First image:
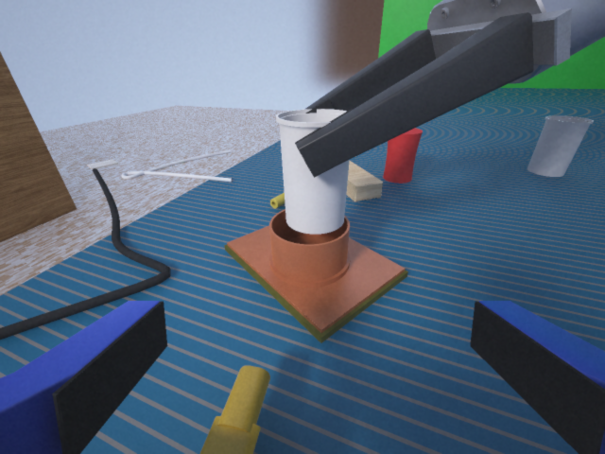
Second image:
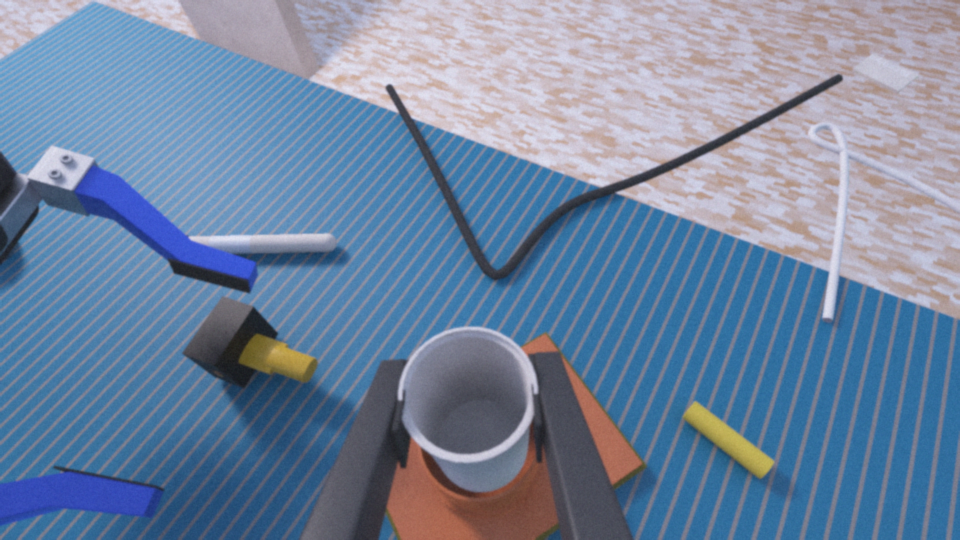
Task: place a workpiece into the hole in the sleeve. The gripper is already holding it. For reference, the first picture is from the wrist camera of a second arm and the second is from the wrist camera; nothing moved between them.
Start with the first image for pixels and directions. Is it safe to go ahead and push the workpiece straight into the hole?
Yes. It's lined up and straight, so slide it straight in.

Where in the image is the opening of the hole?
[309, 222]

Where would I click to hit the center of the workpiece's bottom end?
[315, 218]

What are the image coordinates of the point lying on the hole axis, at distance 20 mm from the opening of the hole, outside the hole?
[309, 193]

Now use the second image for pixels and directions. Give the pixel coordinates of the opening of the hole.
[478, 434]

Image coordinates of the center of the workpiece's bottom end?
[481, 442]

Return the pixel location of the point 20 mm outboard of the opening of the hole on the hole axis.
[474, 419]

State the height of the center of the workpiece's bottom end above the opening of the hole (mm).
1.8

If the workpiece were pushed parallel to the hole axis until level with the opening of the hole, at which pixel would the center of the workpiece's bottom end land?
[482, 444]

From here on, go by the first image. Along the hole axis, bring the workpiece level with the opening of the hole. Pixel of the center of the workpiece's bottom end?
[314, 221]
